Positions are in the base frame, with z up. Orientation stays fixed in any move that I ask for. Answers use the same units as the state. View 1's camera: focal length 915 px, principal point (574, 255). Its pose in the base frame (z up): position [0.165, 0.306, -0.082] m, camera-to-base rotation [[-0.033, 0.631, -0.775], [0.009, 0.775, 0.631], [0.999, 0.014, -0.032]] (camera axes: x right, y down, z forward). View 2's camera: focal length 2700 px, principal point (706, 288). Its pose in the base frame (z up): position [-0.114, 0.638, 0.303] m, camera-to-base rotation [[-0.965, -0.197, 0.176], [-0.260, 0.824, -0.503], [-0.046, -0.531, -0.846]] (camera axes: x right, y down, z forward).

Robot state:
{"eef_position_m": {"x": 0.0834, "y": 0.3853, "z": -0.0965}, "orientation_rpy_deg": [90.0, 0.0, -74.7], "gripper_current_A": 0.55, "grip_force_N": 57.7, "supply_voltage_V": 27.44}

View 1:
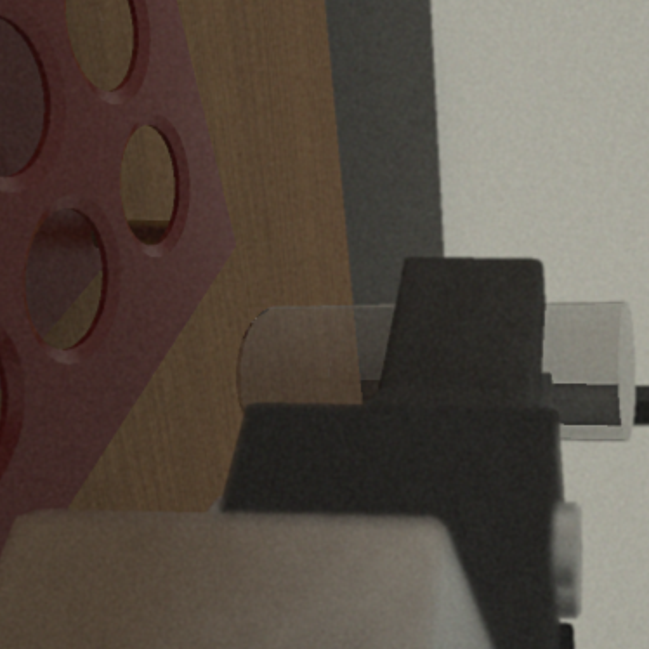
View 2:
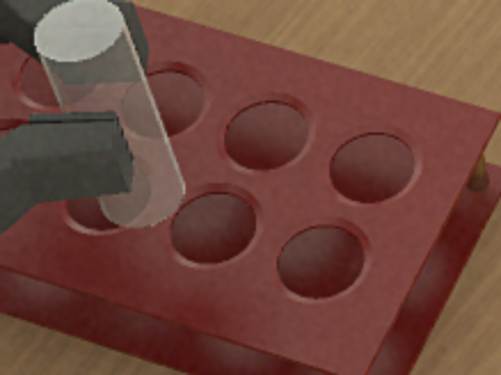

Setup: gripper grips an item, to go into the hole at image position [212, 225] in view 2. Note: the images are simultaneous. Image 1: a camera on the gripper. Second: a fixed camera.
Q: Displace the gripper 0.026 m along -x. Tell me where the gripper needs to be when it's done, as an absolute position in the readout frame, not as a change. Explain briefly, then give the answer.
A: Now at {"x": 0.0834, "y": 0.3853, "z": -0.0965}
Move by {"x": -0.0260, "y": 0.0000, "z": 0.0000}
x: 0.0834 - 0.0260 = 0.0574
y: 0.3853 + 0.0000 = 0.3853
z: -0.0965 + 0.0000 = -0.0965
Final answer: {"x": 0.0574, "y": 0.3853, "z": -0.0965}
